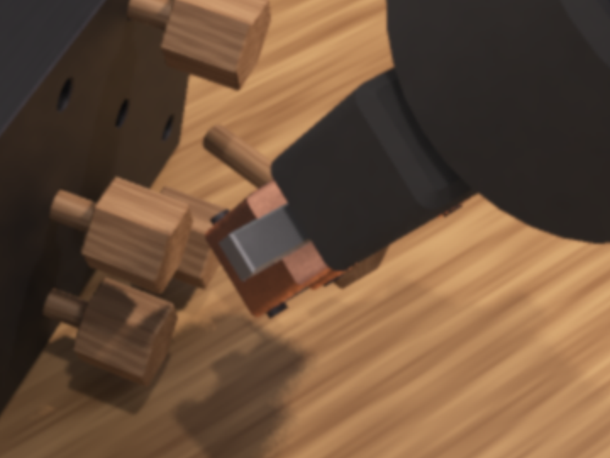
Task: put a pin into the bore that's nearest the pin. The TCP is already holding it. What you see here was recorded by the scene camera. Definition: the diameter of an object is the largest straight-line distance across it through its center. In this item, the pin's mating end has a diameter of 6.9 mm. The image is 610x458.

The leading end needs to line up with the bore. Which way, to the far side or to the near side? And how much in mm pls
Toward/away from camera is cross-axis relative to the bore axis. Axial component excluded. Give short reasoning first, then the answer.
Leading end at (213, 137), bore at (122, 113)
Gap along the axis ≈ 22.5 mm
Pushed straight in, it lands at (126, 105)
Its miss has a component of 0.6 px to the far side
Scale that way ≈ 1.11 px/mm
Offset = 0.6 / 1.11 = 0.5 mm
Answer: near side, 0.5 mm
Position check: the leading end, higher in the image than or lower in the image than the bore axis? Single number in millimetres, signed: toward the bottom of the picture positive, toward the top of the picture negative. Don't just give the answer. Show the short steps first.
Leading end at (213, 137), bore at (122, 113)
Gap along the axis ≈ 22.5 mm
Pushed straight in, it lands at (126, 105)
Its miss has a component of 8.3 px toward the top of the picture
Scale that way ≈ 4.28 px/mm
Offset = 8.3 / 4.28 = 1.9 mm
Answer: -1.9
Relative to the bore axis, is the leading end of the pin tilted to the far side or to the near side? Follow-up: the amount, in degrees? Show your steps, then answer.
If it were straight, the pin would be seen about 78° from end-on
It's seen about 53° from end-on
Its tail end leans 78 - 53 = 25° to the near side, so its leading end points to the far side
Answer: far side, 25 deg
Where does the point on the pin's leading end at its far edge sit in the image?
(221, 141)
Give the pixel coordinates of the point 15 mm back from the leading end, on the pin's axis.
(256, 168)
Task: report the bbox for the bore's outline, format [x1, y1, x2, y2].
[116, 98, 129, 127]
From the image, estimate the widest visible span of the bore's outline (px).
30 px
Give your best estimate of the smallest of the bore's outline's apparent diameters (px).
8 px
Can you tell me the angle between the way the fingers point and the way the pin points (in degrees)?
55 deg
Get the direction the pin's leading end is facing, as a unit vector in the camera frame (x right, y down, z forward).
[-0.60, -0.54, 0.59]
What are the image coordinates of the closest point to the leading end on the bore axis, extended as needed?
(210, 145)
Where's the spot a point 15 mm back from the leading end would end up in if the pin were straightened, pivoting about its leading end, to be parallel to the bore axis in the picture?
(273, 159)
